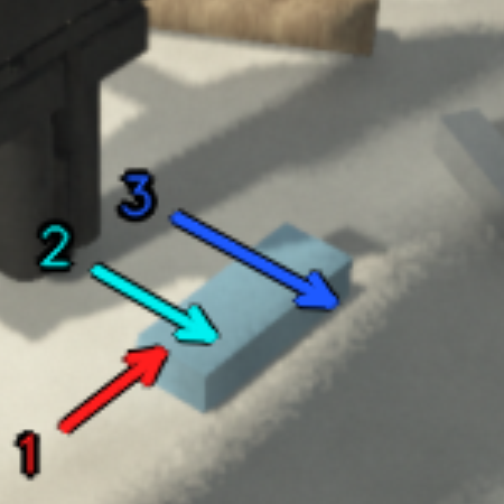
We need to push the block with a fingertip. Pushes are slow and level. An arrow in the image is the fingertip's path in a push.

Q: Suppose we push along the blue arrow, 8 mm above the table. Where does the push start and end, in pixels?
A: From (177, 217) to (330, 301)

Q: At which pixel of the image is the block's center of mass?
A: (246, 314)

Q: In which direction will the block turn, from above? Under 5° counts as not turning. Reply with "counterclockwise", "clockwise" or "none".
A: clockwise
